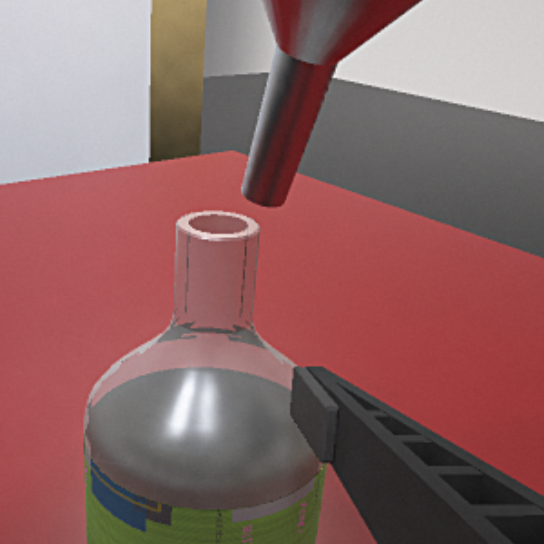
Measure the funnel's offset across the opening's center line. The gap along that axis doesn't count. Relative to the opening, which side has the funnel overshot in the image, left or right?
Right
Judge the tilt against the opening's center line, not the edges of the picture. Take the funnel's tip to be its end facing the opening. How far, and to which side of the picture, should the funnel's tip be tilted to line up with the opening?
11° to the right
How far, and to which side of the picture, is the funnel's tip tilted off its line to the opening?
11° to the left
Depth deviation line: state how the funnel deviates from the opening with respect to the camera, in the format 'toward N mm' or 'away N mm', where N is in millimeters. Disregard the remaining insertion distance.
toward 4.0 mm
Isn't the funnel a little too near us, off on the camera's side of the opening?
Yes
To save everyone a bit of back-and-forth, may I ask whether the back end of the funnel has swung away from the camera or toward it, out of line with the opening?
Toward
